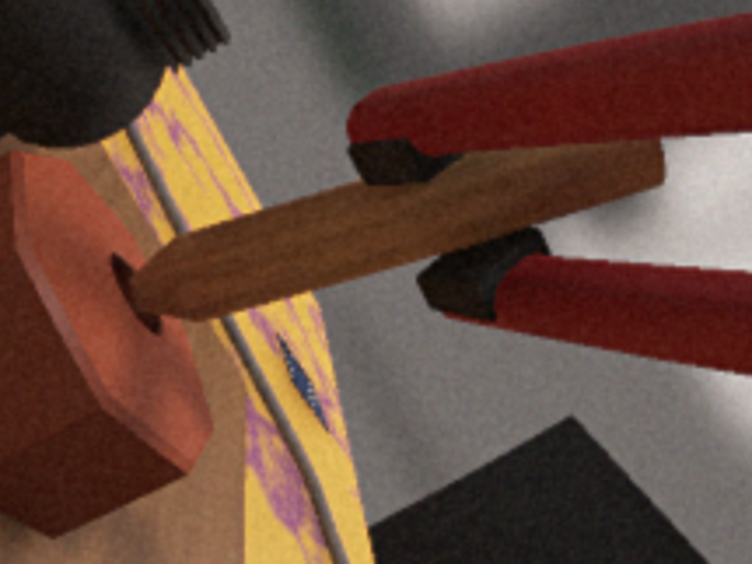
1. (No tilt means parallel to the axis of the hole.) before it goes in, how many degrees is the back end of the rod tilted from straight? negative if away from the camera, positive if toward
+6°
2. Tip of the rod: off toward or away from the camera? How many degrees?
Away, 6°
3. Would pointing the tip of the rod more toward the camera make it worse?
No
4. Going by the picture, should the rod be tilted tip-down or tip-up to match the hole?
tip-down
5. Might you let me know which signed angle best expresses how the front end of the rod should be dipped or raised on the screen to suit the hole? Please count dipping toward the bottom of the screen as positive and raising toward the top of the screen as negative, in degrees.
+12°
